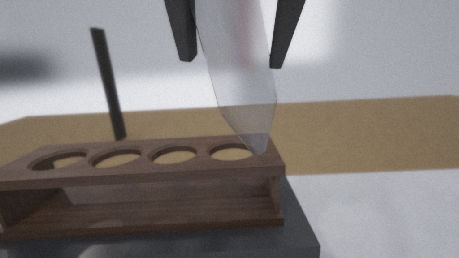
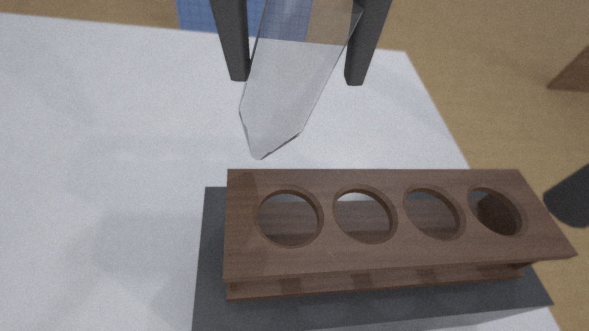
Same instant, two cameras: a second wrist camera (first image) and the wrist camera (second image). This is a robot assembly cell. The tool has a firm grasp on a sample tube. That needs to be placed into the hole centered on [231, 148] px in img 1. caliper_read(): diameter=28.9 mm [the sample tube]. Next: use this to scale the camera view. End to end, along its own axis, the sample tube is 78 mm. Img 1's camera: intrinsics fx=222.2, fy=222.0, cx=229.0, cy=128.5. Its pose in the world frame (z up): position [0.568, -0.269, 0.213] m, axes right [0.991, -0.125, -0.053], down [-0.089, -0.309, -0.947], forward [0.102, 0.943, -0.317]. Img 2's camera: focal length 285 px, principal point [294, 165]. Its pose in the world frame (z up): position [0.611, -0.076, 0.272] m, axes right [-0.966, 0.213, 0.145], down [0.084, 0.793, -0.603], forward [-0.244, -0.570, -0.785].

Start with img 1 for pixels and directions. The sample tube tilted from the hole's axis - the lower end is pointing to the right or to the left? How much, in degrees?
Right, 11°
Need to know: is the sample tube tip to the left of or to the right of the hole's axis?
Right
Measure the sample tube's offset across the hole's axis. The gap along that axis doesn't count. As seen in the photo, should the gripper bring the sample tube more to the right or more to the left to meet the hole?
It should bring it more to the left.
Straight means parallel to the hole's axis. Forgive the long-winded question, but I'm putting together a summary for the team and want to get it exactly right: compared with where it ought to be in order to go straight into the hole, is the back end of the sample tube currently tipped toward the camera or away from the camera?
Toward
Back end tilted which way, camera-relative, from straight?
Toward the camera.
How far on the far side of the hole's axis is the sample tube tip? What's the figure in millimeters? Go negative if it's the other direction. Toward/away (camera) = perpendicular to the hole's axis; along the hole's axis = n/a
-26.7
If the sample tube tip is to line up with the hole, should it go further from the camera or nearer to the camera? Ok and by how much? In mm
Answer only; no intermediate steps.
Further, 26.7 mm
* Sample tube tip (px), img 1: [258, 151]
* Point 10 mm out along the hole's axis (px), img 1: [230, 134]
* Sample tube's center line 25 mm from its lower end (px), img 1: [248, 106]
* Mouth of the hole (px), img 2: [289, 213]
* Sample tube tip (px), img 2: [257, 154]
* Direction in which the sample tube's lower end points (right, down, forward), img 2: [-0.33, 0.61, 0.72]
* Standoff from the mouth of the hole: 9.8 mm
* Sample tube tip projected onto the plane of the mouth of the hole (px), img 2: [256, 166]
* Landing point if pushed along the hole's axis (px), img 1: [258, 167]
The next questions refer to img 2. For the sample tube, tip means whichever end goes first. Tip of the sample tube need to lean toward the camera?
No
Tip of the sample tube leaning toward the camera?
Yes
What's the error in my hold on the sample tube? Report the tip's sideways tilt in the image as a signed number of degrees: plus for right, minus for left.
-11°
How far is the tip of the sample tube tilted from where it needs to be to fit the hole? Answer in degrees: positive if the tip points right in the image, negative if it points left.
-11°
